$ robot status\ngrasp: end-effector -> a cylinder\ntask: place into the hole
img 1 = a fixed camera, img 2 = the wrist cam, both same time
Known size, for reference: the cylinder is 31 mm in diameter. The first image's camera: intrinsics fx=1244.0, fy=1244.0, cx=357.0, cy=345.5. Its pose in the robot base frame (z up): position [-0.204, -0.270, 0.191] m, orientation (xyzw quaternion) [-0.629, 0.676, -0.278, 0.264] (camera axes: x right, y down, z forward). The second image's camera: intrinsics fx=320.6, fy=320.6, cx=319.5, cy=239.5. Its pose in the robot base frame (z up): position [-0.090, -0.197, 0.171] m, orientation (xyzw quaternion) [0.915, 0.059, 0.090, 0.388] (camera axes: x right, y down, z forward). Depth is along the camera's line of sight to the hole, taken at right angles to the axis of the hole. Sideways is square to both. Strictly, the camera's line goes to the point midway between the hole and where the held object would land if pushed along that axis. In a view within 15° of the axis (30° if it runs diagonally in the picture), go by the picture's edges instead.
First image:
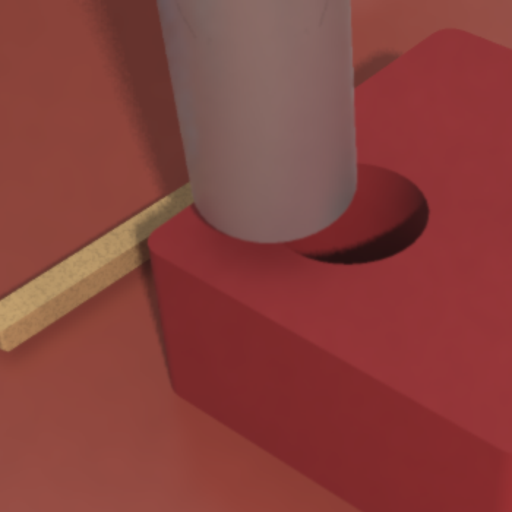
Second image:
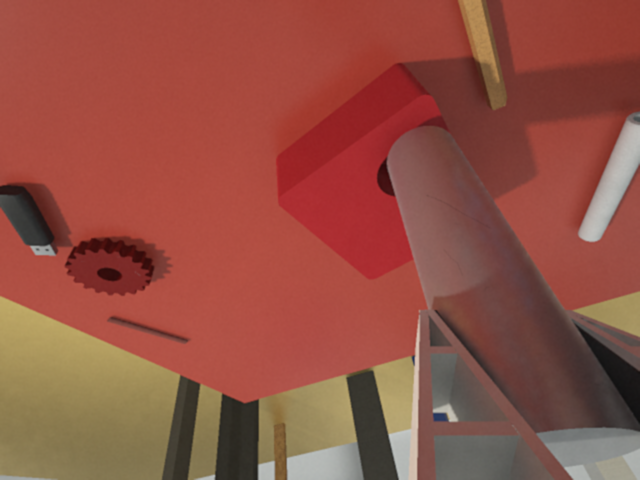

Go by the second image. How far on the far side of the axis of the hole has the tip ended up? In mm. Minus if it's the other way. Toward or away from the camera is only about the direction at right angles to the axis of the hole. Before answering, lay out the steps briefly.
The second image: tip at x=421, y=158, hole at x=407, y=172
The first image: tip at x=274, y=181, hole at x=348, y=211
Let g be the gap along the axis, d the offset away from the second image's camera, and s the offset to the right in the second image
s ≈ 8.7 mm
In the second image it looks -2.6 mm out along the axis: 0.65 g + 0.76 d - 0.03 s = -2.6
In the first image it looks -13.8 mm across the axis (right is positive): 0.67 d - 0.74 s = -13.8
Solving: g = 9.2 mm, d = -11.0 mm
Answer: -11.0
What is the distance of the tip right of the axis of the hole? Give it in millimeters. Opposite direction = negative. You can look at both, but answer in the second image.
8.7
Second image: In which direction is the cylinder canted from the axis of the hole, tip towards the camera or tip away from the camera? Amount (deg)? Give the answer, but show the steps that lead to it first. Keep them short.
If it were straight, the cylinder would be seen about 40° from end-on
It's seen about 34° from end-on
Its back end leans 40 - 34 = 6° towards the camera, so its tip points away from the camera
Answer: Away, 6 degrees
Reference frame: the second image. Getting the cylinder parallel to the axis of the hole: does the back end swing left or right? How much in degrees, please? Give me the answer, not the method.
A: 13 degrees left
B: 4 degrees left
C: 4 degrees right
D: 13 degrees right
C
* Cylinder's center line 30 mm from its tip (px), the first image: x=260, y=54
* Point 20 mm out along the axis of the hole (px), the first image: x=347, y=125
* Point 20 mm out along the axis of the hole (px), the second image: x=420, y=197
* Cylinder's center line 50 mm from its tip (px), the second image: x=454, y=231
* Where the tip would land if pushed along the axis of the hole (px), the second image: x=414, y=147
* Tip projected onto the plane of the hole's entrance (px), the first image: x=277, y=220
